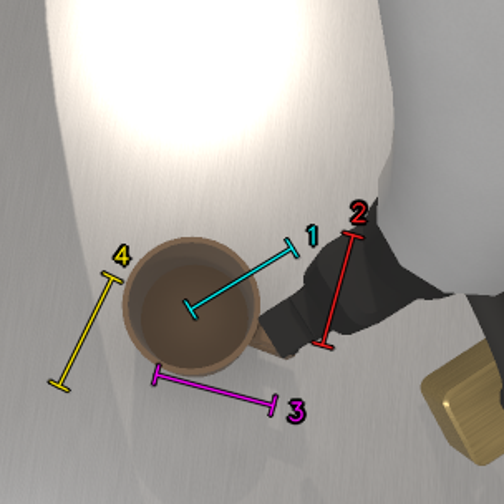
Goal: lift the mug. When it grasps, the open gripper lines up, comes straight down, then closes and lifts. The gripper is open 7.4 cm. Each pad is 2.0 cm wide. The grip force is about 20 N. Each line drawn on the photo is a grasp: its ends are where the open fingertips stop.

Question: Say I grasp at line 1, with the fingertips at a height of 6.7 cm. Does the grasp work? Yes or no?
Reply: Yes
